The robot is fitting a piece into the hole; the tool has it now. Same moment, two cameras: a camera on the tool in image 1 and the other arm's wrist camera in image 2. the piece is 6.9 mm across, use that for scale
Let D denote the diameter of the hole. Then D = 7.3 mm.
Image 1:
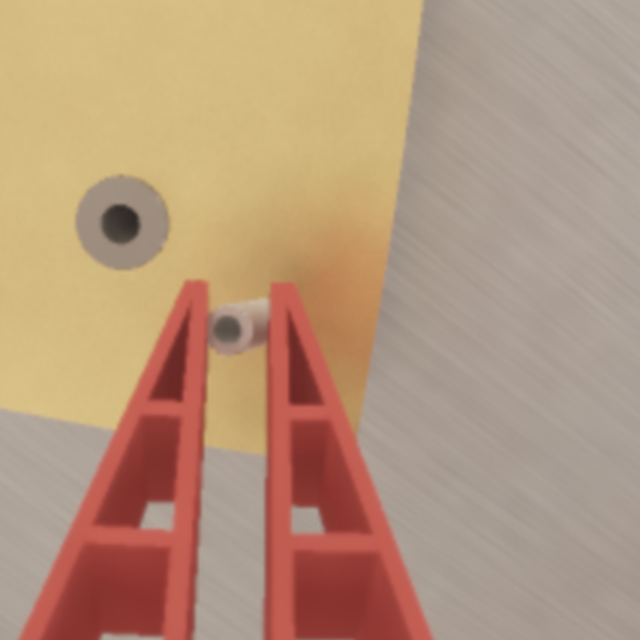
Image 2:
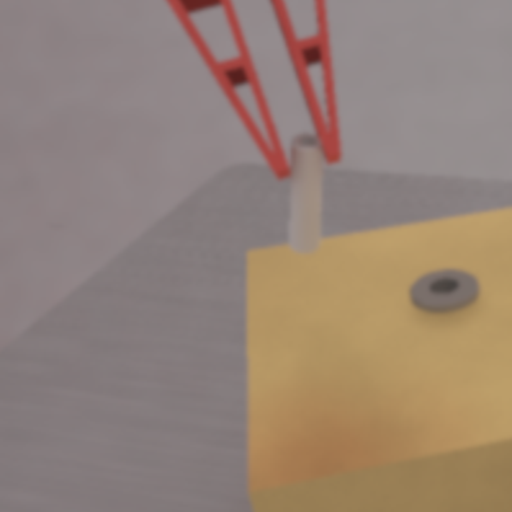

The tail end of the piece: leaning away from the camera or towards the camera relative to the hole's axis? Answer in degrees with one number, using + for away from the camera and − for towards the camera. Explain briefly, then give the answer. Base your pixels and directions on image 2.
If it were straight, the piece would be seen about 63° from end-on
It's seen about 53° from end-on
Its tail end leans 63 - 53 = 10° towards the camera, so its tip points away from the camera
Answer: -10

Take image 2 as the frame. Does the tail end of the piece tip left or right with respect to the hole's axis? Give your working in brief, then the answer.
Tip at (304, 244)
20 mm back along its center line: (306, 173)
If it were straight, that would be at (288, 167)
The difference has a component of 17.6 px right
At about 4.52 px/mm, that's 17.6 / 4.52 = 3.9 mm
Its tail end leans asin(3.9 / 20) = 11° that way, so its tip points left
Answer: right

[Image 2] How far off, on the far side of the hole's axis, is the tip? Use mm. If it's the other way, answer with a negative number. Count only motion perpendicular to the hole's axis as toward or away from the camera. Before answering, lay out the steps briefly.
Image 2: tip at (304, 244), hole at (444, 286)
Image 1: tip at (280, 318), hole at (120, 224)
Let g be the gap along the axis, d the offset away from image 2's camera, and s the offset to the right in image 2
s ≈ -30.8 mm
In image 2 it looks 14.0 mm out along the axis: 0.86 g + 0.5 d + 0.03 s = 14.0
In image 1 it looks 27.0 mm across the axis (down is positive): 0.74 d - 0.67 s = 27.0
Solving: g = 12.4 mm, d = 8.6 mm
Answer: 8.6

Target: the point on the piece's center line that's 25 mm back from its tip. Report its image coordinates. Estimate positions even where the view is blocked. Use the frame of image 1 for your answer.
(234, 328)

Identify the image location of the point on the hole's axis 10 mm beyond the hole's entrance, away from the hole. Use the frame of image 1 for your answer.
(106, 233)

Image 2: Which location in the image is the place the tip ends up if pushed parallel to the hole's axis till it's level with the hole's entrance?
(314, 289)

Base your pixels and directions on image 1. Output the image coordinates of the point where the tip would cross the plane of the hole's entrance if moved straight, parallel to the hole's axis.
(286, 299)

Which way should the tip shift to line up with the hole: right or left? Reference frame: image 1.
left

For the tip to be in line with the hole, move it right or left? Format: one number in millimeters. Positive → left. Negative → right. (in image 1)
29.4

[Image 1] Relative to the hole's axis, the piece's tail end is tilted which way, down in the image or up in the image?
up
